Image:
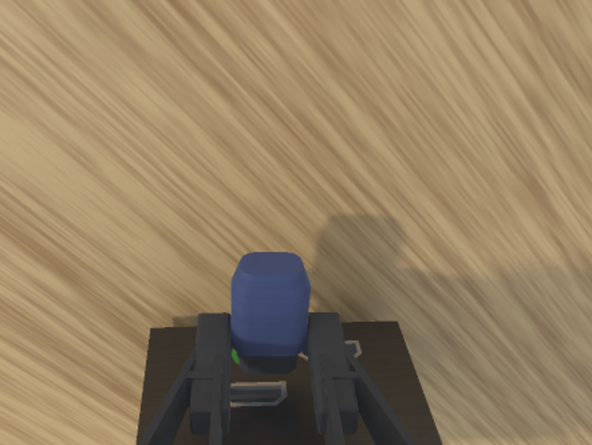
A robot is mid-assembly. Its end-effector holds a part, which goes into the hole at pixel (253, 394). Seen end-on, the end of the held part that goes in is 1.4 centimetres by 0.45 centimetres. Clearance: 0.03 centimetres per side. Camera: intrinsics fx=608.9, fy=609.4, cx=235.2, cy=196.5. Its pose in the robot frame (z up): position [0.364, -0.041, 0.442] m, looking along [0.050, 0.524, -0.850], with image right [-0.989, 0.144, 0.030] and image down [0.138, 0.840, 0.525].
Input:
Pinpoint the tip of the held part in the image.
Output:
(267, 367)
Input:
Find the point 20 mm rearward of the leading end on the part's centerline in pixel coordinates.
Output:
(269, 307)
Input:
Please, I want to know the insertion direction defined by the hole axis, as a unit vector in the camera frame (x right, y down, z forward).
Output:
[0.01, 0.85, 0.53]
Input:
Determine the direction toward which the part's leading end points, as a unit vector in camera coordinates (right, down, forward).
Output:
[0.00, 0.83, 0.55]
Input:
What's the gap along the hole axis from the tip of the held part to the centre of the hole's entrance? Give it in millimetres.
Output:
4.7 mm
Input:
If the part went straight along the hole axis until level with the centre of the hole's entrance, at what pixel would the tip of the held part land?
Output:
(267, 380)
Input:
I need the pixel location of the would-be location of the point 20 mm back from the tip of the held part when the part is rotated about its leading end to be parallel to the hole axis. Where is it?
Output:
(269, 305)
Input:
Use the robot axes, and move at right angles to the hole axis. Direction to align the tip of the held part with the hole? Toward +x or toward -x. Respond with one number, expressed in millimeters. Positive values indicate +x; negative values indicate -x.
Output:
3.7
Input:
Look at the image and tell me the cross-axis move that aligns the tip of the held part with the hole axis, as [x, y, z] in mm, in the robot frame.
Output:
[3.7, -0.5, 4.1]
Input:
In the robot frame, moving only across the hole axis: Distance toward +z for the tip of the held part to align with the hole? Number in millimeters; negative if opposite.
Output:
4.1
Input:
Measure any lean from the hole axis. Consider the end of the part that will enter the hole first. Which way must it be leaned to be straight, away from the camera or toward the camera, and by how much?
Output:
Toward the camera, 2°
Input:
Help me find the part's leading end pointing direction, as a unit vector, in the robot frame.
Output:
[0.14, 0.99, -0.03]
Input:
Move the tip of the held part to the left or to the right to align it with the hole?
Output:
Left
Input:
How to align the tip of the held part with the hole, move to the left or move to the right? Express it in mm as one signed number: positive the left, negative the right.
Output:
3.4
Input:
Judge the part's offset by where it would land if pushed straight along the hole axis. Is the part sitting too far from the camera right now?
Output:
Yes
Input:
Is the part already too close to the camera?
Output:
No
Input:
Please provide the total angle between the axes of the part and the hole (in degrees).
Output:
2
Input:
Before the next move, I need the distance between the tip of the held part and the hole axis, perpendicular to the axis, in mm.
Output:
5.6
